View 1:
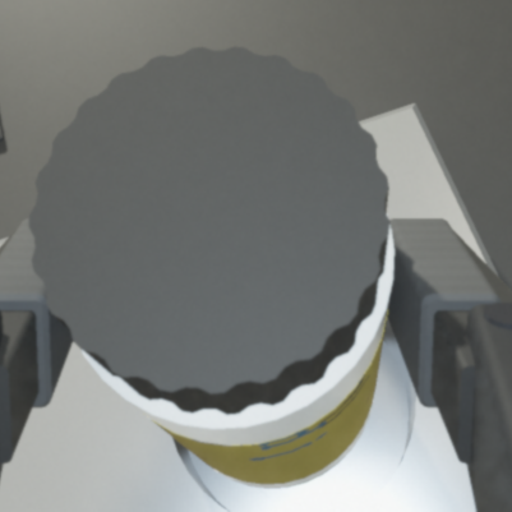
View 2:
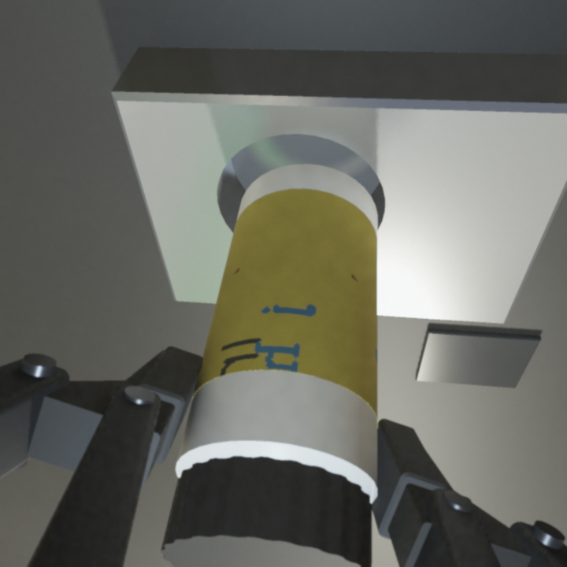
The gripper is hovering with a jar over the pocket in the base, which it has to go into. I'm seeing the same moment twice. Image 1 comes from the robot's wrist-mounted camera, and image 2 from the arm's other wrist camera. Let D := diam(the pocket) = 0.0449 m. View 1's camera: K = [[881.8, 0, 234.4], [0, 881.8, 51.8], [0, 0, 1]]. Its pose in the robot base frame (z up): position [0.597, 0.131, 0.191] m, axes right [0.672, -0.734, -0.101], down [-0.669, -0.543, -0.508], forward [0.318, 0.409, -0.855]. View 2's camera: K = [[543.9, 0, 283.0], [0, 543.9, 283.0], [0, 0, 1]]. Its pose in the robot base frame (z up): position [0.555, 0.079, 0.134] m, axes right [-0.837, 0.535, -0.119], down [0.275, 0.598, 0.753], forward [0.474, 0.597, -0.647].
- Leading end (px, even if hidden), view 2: (308, 215)
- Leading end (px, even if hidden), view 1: (272, 377)
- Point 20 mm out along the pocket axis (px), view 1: (283, 365)
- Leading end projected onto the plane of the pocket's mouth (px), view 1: (272, 377)
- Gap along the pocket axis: 0.3 mm
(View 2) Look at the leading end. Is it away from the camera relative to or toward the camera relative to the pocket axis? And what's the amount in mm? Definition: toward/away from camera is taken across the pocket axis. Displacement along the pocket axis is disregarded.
Away, 2.4 mm
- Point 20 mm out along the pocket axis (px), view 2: (291, 260)
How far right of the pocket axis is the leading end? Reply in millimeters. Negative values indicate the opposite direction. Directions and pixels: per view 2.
2.6
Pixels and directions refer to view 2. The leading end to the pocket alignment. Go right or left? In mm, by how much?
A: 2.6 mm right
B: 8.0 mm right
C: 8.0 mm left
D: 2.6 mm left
D
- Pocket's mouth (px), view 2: (299, 206)
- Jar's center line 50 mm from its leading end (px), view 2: (288, 375)
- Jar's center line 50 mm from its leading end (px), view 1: (244, 304)
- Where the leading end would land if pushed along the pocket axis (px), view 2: (308, 214)
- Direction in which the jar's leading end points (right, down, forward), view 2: [0.11, -0.75, 0.65]
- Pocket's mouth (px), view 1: (289, 388)
